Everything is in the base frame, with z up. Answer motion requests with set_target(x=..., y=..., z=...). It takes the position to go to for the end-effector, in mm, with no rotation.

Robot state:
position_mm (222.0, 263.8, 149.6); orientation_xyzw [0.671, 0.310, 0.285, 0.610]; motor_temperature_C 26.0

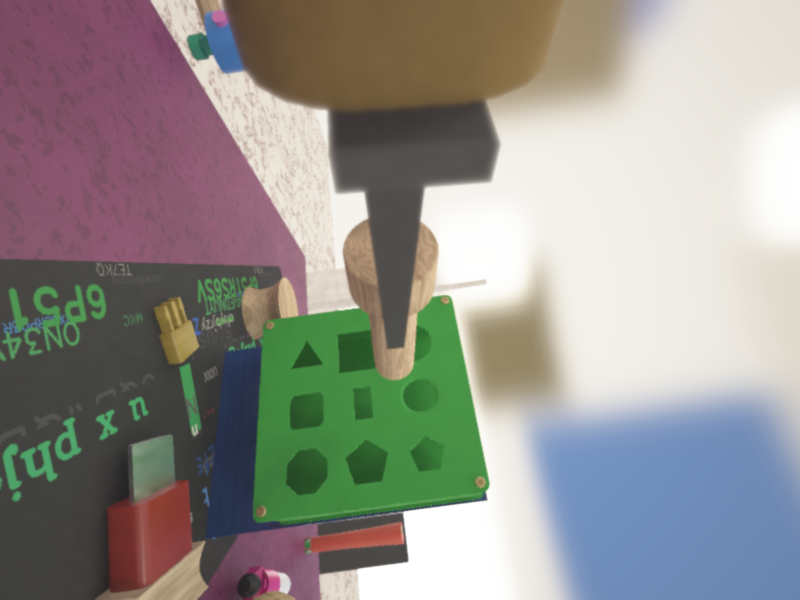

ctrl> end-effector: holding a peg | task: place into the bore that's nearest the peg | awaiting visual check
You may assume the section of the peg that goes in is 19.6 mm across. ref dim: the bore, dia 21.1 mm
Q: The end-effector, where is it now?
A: (222.0, 263.8, 149.6)
